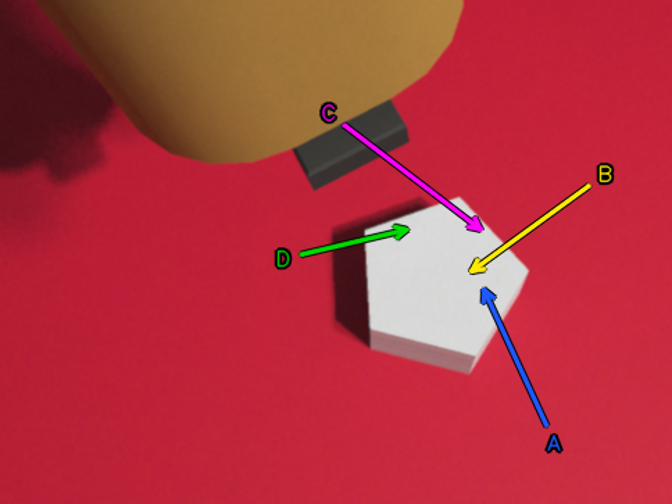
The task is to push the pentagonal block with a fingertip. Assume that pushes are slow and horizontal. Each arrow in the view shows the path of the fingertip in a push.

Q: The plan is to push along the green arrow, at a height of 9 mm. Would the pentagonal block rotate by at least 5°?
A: Yes.
